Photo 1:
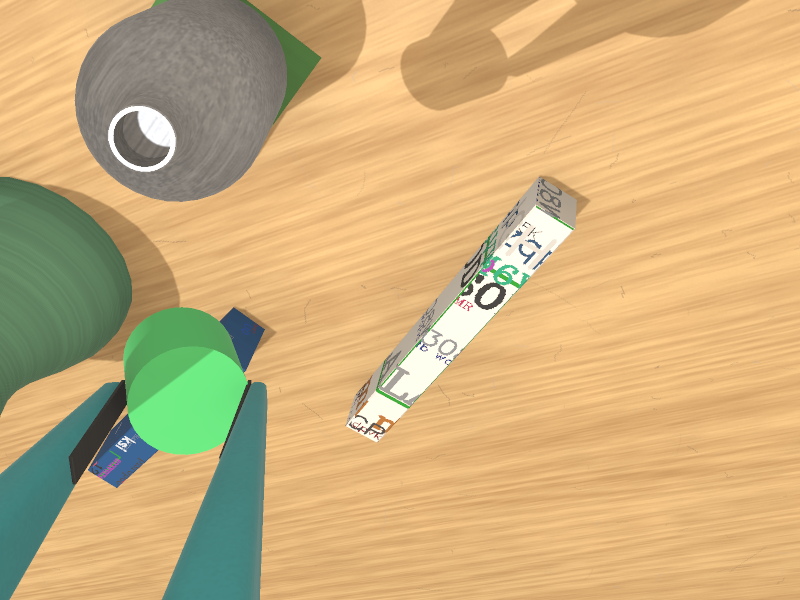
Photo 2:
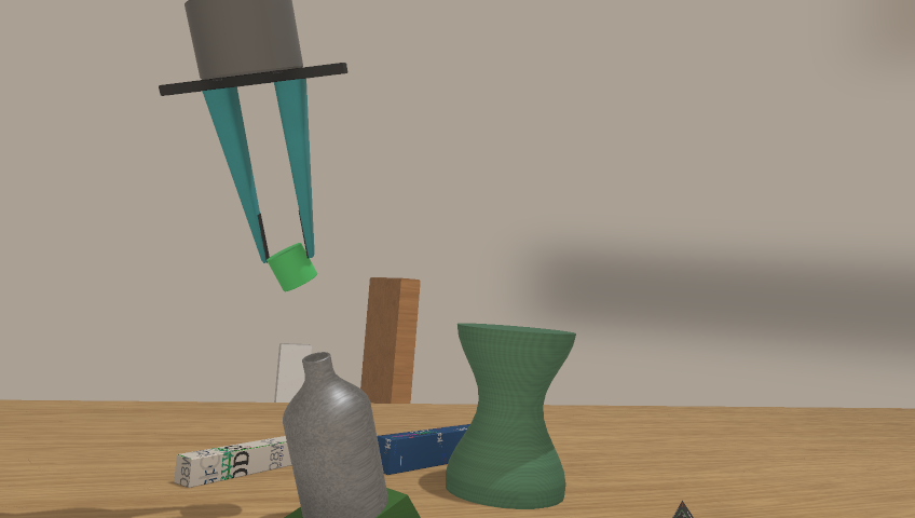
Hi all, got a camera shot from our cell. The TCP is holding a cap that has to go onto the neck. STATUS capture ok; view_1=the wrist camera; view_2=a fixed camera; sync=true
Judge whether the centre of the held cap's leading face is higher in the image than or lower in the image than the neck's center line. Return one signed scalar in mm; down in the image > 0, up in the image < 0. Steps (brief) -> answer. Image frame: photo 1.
Leading end at [179, 357], neck at [142, 139]
Gap along the axis ≈ 35.7 mm
Pushed straight on, it lands at [207, 292]
Its miss has a component of 154.0 px down in the image
Scale that way ≈ 3.95 px/mm
Offset = 154.0 / 3.95 = 39.0 mm
Answer: 39.0

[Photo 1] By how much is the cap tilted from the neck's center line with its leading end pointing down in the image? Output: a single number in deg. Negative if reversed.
3
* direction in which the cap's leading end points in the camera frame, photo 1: [-0.31, -0.34, 0.89]
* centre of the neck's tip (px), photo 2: [316, 357]
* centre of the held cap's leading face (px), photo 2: [300, 282]
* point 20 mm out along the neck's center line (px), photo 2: [309, 323]
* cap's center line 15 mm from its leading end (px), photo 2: [289, 261]
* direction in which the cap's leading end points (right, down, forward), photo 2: [0.42, 0.88, 0.23]
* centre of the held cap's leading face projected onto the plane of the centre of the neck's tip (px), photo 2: [311, 337]
